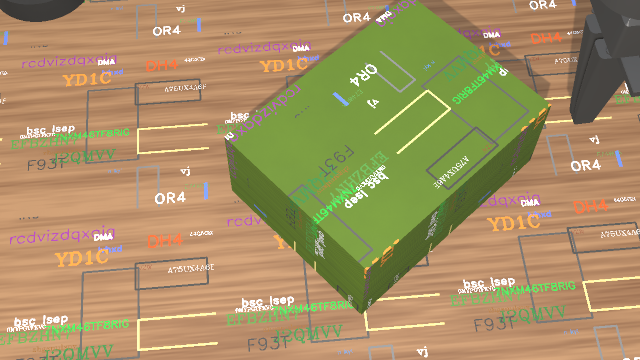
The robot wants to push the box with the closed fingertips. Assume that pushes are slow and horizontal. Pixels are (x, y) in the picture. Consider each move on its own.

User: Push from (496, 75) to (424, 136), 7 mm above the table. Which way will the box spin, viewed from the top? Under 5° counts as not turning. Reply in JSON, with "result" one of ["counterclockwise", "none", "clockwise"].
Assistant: {"result": "none"}

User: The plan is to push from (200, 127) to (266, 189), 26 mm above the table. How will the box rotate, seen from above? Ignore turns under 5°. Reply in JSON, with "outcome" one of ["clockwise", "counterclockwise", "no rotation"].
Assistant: {"outcome": "counterclockwise"}

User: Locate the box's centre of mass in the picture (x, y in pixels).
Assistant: (386, 149)

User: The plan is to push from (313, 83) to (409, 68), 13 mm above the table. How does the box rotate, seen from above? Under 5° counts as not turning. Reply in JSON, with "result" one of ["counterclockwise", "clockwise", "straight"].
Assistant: {"result": "clockwise"}

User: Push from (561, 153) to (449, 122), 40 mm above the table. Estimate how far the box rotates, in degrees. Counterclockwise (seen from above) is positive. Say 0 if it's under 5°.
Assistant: 25

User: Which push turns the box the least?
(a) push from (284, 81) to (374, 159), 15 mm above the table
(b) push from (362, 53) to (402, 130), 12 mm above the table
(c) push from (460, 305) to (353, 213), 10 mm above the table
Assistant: (a)

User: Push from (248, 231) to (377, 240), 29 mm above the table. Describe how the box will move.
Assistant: It slides, and turns counterclockwise by about 25° (seen from above).

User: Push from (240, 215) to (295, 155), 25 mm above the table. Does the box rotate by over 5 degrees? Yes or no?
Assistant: Yes

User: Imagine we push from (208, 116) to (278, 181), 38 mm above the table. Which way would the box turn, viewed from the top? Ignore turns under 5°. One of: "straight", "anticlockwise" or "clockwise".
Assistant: anticlockwise

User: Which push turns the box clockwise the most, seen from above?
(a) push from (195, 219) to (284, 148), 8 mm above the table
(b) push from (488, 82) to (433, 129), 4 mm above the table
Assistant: (a)
